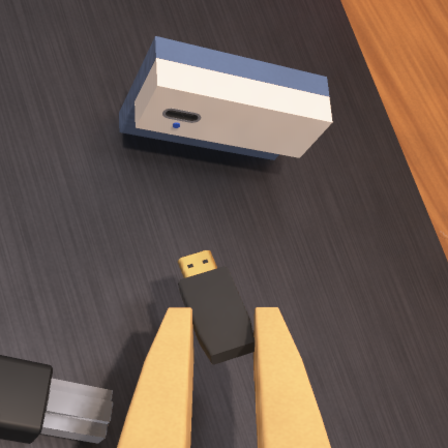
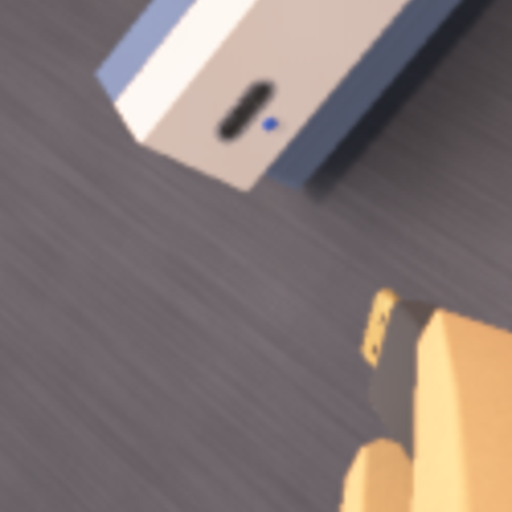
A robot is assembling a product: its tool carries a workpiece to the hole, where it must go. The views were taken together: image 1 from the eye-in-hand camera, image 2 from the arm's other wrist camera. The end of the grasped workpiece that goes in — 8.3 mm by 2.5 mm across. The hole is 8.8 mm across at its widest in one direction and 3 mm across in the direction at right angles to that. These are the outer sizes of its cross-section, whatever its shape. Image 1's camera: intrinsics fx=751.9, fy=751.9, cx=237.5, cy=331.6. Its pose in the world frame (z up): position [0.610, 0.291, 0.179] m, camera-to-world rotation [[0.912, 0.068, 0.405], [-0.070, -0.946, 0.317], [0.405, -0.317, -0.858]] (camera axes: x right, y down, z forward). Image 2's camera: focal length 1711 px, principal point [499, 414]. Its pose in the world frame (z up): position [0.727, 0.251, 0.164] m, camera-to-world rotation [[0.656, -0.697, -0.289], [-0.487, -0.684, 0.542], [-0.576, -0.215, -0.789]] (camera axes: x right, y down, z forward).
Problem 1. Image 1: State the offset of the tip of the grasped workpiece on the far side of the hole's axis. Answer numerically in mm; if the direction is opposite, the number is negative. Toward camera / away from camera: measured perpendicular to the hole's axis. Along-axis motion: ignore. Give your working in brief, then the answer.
Image 1: tip at [193, 256], hole at [181, 115]
Image 2: tip at [379, 323], hole at [245, 111]
Let g be the gap along the axis, d the offset away from image 1's camera, and s the offset to the right in image 1
s ≈ 1.1 mm
In image 1 it looks 32.2 mm out along the axis: 0.82 g + 0.57 d = 32.2
In image 2 it looks -1.3 mm across the axis (right is positive): 0.69 d + 0.73 s = -1.3
Solving: g = 41.4 mm, d = -3.0 mm
=> -3.0

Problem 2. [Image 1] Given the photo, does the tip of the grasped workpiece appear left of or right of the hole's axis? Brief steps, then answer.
Tip at [193, 256], hole at [181, 115]
Gap along the axis ≈ 41.3 mm
Pushed straight in, it lands at [185, 108]
Its miss has a component of 4.2 px right
Scale that way ≈ 3.9 px/mm
Offset = 4.2 / 3.9 = 1.1 mm
=> right

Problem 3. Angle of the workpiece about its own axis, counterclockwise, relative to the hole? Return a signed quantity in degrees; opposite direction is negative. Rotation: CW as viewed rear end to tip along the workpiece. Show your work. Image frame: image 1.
Across its tip, its midline runs from [177, 261] to [210, 251]
Matched to the hole, that would run from [178, 256] to [209, 256]
So it's rolled about 23° counterclockwise
=> 23

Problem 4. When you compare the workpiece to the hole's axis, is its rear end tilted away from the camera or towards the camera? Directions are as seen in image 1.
towards

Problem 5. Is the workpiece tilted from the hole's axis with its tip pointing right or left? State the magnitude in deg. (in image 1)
15° left

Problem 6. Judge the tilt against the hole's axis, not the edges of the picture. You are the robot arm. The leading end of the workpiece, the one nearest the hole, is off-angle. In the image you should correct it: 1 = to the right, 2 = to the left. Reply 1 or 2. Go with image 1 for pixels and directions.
1
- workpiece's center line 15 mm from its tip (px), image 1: [214, 305]
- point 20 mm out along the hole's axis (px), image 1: [185, 183]
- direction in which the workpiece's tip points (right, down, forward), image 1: [-0.33, -0.79, 0.51]
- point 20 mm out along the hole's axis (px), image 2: [315, 210]
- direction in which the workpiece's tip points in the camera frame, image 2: [-0.37, -0.47, 0.80]
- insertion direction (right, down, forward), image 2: [-0.49, -0.68, 0.54]
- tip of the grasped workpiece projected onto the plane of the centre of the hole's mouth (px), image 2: [226, 102]
